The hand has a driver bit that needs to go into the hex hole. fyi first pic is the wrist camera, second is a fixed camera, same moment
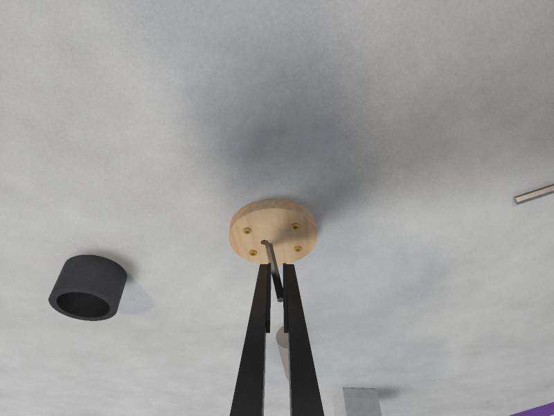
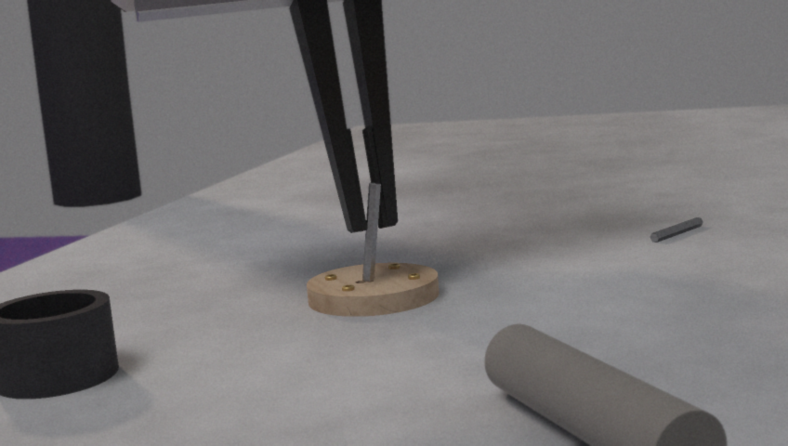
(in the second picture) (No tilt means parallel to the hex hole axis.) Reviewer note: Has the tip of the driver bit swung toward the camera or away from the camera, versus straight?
The tip has swung 4° toward the camera.

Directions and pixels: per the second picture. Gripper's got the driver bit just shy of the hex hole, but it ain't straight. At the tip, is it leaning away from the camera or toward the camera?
Toward

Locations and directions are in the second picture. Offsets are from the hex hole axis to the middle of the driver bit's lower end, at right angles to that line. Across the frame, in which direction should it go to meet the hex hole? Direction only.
left

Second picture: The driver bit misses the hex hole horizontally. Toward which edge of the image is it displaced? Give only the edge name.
right

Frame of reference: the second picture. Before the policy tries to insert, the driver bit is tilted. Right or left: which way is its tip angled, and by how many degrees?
Left, 9 degrees

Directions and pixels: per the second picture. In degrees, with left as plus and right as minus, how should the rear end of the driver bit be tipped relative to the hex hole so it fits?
+9°

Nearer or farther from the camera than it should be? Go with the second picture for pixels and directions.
nearer

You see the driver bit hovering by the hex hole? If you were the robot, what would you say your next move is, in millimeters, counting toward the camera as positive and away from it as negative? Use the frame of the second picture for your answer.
-1.2 mm

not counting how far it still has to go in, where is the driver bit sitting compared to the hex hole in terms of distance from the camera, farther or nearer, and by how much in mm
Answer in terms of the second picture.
nearer, 1.2 mm
